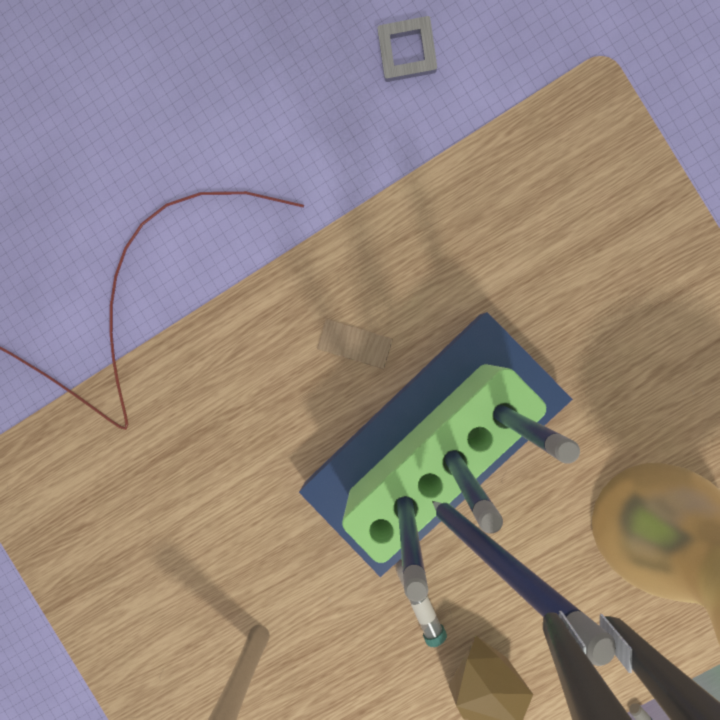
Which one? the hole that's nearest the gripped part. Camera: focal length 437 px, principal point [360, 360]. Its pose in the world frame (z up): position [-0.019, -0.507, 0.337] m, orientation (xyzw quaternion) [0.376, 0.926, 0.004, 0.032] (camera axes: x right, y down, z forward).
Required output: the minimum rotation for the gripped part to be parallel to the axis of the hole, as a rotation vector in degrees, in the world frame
[11, 12, 0]
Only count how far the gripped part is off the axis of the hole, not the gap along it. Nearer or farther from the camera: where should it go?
nearer
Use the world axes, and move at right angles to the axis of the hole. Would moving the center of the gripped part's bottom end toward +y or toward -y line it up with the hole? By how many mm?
3 mm -y
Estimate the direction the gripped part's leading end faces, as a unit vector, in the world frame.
[0.21, -0.19, -0.96]
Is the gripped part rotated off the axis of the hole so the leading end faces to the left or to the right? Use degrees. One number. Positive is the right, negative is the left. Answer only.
-16
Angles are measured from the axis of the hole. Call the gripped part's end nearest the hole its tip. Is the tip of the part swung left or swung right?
It's swung left.
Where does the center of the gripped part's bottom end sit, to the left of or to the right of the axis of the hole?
Left
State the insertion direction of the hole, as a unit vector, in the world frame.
[0.00, 0.00, -1.00]
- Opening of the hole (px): [430, 485]
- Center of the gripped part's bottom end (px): [432, 501]
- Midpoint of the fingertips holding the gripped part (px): [580, 622]
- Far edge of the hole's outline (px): [433, 497]
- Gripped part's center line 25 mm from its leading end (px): [452, 518]
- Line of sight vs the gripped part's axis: 29 deg
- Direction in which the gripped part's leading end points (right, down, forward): [-0.23, -0.03, 0.97]
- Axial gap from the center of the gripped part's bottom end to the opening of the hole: 15 mm
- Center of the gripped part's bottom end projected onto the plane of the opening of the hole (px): [430, 492]
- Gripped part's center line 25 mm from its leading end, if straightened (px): [438, 519]
